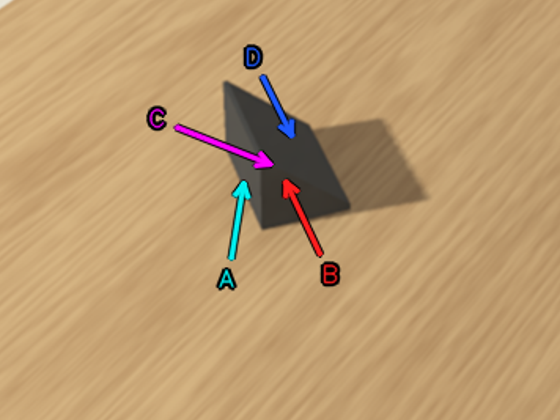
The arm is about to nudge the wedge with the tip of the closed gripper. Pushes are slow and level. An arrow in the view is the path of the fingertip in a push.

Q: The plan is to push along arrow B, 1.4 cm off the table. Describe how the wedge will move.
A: It slides along with almost no turn.
